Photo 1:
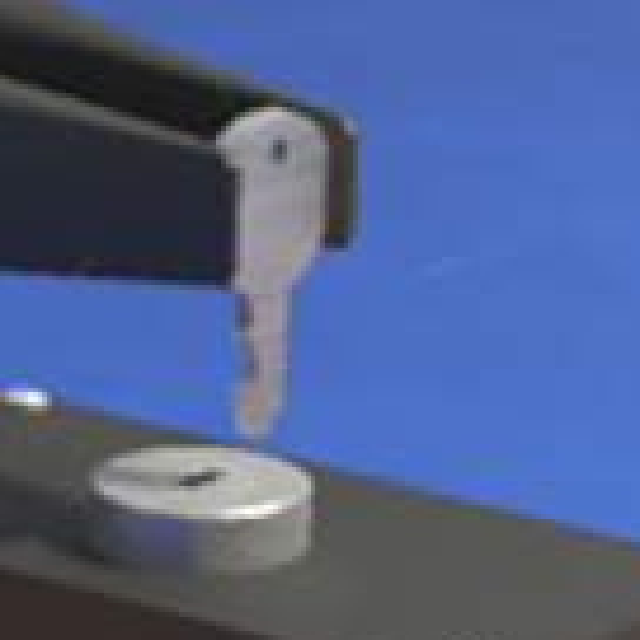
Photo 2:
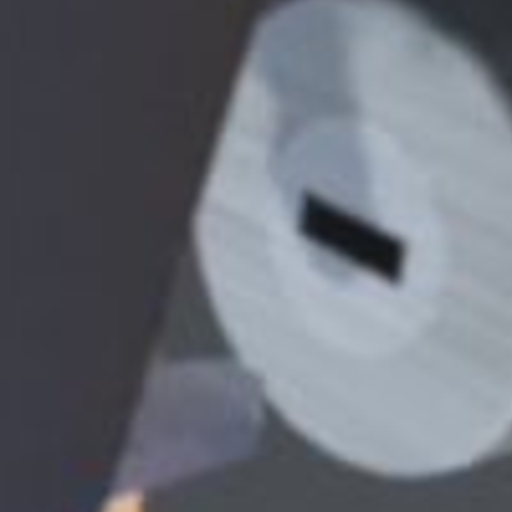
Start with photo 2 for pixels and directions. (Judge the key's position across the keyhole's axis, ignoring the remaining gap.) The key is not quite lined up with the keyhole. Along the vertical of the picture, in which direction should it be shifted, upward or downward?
Upward

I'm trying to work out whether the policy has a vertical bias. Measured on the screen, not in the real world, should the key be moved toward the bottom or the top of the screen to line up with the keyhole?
Top

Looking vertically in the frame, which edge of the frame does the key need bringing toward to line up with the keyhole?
The top edge

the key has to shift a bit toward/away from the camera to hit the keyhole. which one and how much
toward, 2.9 mm

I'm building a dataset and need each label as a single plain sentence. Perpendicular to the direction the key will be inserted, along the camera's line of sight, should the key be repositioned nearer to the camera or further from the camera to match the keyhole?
It should be repositioned nearer to the camera.

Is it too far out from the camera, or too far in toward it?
Too far out from the camera, 2.9 mm.
